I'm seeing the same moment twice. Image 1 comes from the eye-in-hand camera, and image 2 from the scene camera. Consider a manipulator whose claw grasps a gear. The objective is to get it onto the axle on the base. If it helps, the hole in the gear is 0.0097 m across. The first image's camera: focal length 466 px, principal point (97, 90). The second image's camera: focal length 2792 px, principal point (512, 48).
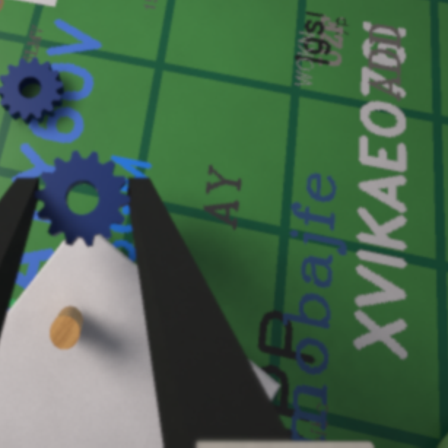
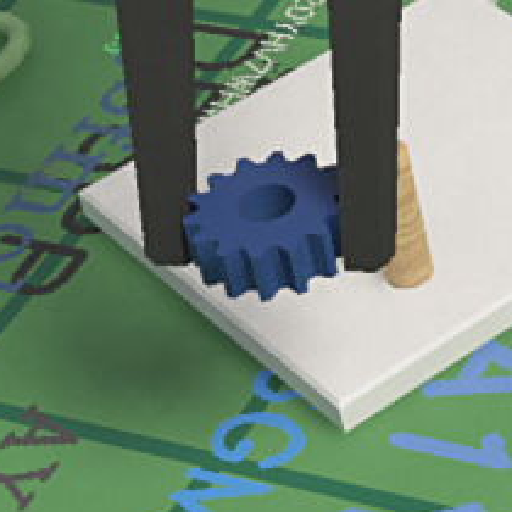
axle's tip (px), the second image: (382, 153)
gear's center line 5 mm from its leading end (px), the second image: (271, 222)
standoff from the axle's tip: 10.8 mm
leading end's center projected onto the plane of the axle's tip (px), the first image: (84, 203)
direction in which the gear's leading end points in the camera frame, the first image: [0.02, 0.33, 0.95]
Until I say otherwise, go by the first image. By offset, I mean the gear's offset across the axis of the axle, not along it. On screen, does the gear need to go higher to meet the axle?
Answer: No
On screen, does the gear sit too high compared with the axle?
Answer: Yes
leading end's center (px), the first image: (83, 200)
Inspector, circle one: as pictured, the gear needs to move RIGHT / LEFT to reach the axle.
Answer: Left
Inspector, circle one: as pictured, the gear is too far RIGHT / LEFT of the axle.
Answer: Right
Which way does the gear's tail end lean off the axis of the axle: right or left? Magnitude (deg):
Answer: 0°
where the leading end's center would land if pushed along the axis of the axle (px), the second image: (289, 296)
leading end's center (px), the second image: (277, 246)
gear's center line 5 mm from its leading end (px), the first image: (82, 198)
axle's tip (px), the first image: (64, 332)
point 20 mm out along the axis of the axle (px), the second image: (361, 61)
